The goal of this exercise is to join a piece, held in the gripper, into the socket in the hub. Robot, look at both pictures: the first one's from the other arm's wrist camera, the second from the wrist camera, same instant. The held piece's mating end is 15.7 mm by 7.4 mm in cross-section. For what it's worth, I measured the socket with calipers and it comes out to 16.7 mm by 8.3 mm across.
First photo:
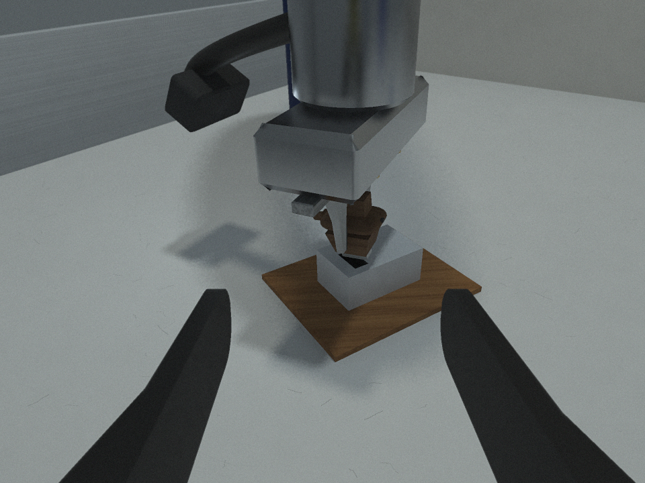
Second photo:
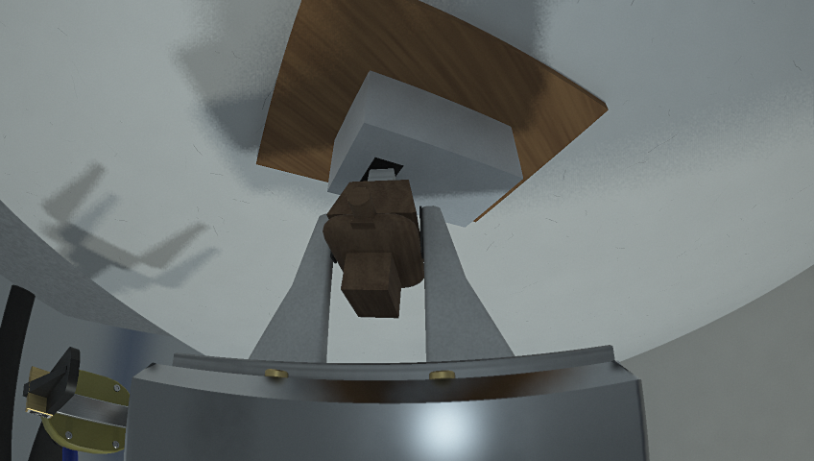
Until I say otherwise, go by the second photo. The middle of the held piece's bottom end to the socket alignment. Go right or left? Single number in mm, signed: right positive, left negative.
-3
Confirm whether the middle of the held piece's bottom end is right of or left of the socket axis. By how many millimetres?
right, 3 mm
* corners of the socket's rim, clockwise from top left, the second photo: (376, 158), (401, 166), (380, 195), (356, 188)
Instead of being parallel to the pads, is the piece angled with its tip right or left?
right
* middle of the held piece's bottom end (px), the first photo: (356, 254)
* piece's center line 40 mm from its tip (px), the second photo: (371, 304)
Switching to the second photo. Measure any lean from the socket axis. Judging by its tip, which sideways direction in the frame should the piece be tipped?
Left
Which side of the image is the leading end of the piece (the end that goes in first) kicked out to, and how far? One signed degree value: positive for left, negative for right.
-4°
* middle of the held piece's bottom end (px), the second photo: (386, 185)
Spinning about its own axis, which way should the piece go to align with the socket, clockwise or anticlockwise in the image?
It should go clockwise.
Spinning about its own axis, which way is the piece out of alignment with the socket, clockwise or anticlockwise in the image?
It's out anticlockwise.
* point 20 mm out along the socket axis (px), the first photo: (353, 229)
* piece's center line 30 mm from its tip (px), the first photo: (352, 210)
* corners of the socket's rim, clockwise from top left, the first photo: (339, 254), (350, 250), (367, 263), (355, 268)
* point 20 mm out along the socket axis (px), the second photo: (375, 233)
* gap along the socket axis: 2 mm
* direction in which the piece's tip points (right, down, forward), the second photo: [0.06, -0.83, 0.55]
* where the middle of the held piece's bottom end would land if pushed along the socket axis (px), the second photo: (386, 180)
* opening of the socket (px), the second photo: (378, 178)
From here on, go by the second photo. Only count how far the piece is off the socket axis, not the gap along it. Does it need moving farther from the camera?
No.
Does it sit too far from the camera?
Yes.
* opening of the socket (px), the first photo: (353, 258)
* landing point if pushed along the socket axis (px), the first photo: (356, 257)
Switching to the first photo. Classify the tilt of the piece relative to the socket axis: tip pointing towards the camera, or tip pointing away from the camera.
away
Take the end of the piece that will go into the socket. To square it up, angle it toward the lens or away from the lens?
Toward the lens
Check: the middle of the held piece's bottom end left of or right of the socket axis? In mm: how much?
right, 2 mm
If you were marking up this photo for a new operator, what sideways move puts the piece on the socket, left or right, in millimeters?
Left, 2 mm
